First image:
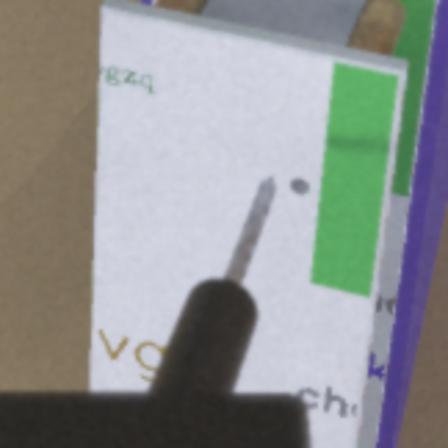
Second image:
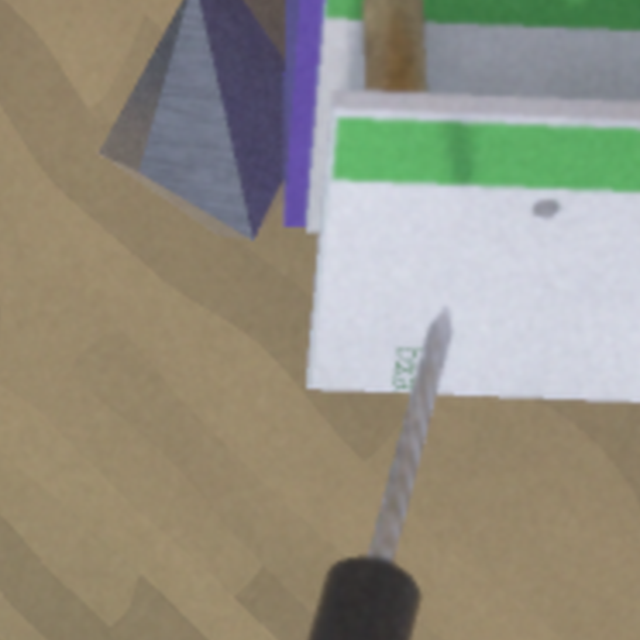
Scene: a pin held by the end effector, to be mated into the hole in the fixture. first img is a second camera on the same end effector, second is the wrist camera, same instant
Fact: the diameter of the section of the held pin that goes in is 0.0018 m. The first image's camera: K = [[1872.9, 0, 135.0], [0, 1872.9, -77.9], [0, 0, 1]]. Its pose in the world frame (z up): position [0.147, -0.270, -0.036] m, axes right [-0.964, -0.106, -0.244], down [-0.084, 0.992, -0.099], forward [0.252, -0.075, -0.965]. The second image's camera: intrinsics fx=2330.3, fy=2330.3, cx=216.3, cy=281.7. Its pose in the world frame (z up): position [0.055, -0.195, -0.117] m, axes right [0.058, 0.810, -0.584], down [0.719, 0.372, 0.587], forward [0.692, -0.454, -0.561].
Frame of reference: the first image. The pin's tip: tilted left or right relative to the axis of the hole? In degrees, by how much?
Left, 2 deg
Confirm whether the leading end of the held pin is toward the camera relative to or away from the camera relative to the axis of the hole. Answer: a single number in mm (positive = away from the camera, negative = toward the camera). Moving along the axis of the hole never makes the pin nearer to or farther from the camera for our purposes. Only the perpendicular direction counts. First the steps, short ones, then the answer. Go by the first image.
The first image: tip at [272, 177], hole at [299, 187]
The second image: tip at [446, 307], hole at [546, 209]
Let g be the gap along the axis, d the offset away from the first image's camera, and s the offset to the right in the first image
s ≈ -3.0 mm
In the first image it looks 0.2 mm out along the axis: 0.63 g + 0.77 d + 0.01 s = 0.2
In the second image it looks -8.2 mm across the axis (right is positive): 0.9 d + 0.43 s = -8.2
Solving: g = 9.7 mm, d = -7.7 mm
=> -7.7
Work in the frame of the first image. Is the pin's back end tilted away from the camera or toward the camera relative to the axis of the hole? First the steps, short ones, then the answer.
Tip at [272, 177]
30 mm back along its center line: [218, 318]
If it were straight, that would be at [183, 374]
The difference has a component of 58.2 px toward the camera
At about 8.28 px/mm, that's 58.2 / 8.28 = 7.0 mm
Its back end leans asin(7.0 / 30) = 13° that way, so its tip points away from the camera
=> Toward
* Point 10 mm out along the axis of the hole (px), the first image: [275, 243]
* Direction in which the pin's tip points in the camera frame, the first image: [0.22, -0.28, 0.93]
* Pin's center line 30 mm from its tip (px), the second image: [368, 604]
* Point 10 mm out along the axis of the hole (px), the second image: [555, 304]
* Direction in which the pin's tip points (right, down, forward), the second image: [0.24, -0.65, 0.72]
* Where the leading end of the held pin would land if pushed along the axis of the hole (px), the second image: [441, 215]
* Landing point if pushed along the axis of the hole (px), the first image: [295, 124]
